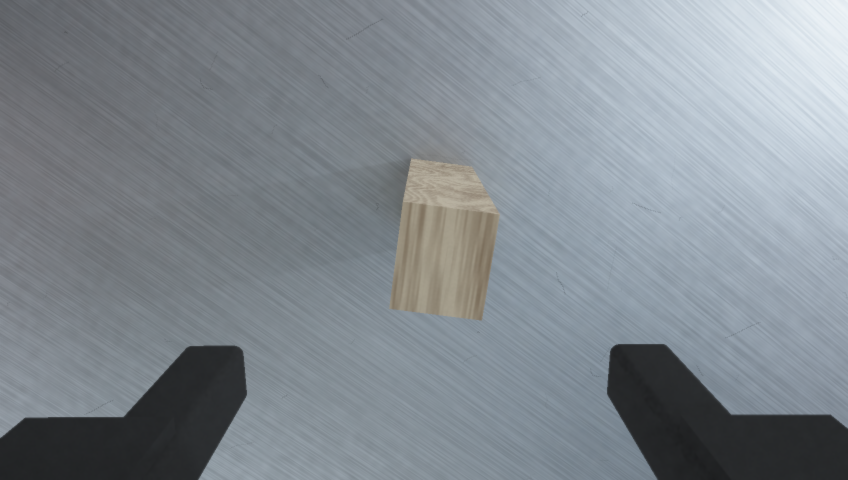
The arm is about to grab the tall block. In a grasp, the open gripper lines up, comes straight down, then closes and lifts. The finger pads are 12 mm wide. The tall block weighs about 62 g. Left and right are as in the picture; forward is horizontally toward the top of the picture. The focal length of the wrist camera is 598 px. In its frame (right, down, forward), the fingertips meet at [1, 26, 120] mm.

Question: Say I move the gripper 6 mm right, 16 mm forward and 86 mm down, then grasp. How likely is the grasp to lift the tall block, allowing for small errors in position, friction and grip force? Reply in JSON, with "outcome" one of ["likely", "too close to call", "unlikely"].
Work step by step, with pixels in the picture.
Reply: Open fingertips: [336, 208] and [552, 207]
Their height above the table: 83 mm
Way in: clear.
The fingers overlap it by 25 mm from their tips.
Width at the pads: 29 mm
Once gripped, the pads press on it head-on.
Weight: about 62 g
Center of mass: [439, 222], 13 mm horizontally from the middle of where it's gripped
The pads can hold that.
Answer: {"outcome": "likely"}
